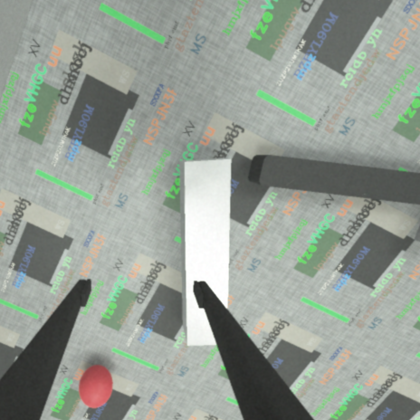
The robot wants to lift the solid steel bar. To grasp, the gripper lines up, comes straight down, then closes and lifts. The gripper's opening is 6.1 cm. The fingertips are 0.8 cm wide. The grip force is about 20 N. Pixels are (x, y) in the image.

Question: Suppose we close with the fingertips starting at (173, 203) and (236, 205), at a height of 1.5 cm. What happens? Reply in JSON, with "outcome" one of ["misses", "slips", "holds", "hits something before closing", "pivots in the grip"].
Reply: {"outcome": "pivots in the grip"}
